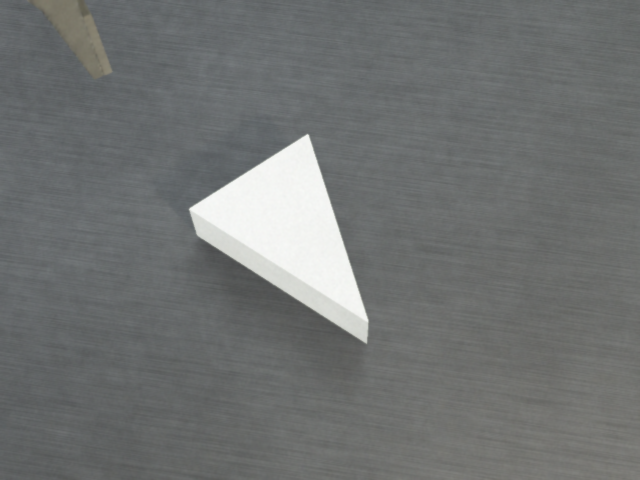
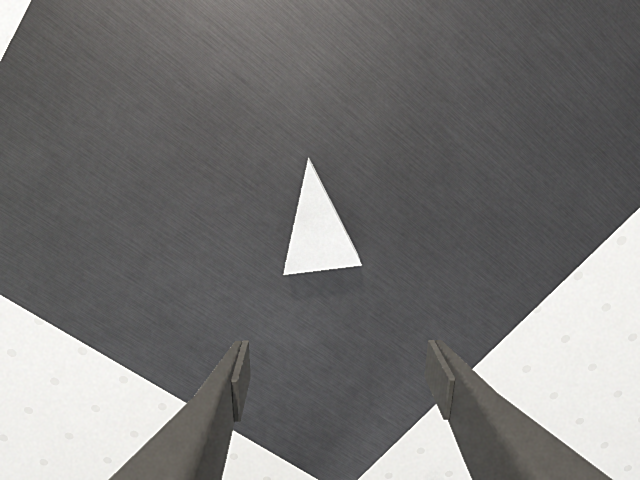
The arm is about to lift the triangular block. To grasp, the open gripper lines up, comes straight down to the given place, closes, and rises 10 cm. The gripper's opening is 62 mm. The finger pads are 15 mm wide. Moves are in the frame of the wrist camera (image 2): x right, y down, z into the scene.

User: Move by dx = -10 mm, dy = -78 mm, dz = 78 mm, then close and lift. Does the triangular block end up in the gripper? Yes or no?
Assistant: No

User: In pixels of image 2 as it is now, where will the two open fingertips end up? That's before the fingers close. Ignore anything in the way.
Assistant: (257, 174) and (369, 174)

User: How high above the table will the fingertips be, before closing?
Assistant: 25 mm

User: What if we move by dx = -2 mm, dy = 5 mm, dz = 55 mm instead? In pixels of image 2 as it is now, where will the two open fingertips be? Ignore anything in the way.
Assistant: (266, 334) and (391, 333)

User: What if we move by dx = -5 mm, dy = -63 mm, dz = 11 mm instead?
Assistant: (242, 183) and (405, 184)
